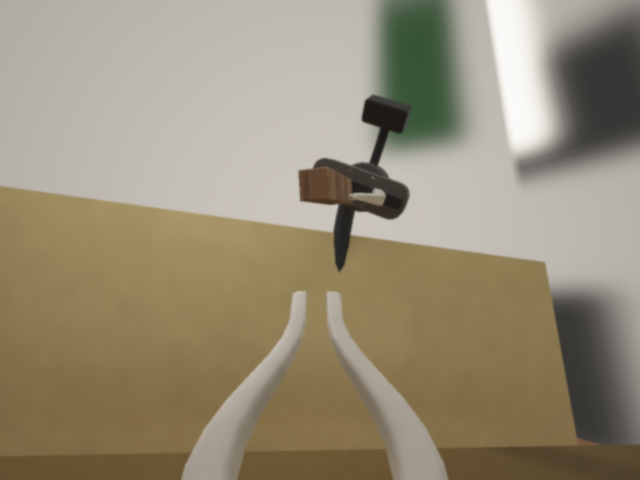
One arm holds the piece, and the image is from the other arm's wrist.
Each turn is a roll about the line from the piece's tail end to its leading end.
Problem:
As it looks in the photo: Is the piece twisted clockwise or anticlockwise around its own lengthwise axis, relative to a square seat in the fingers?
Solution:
anticlockwise
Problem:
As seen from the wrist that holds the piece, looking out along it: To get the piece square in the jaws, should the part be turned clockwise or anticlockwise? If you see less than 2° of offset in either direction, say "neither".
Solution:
anticlockwise
